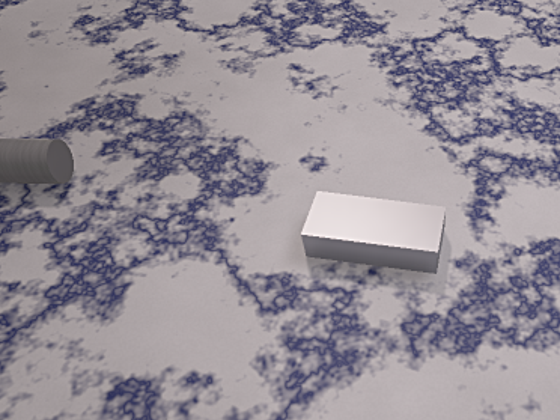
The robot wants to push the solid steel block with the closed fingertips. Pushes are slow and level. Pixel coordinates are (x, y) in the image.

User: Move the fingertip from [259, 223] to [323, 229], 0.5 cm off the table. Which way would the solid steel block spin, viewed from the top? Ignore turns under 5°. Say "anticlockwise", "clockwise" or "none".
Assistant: none
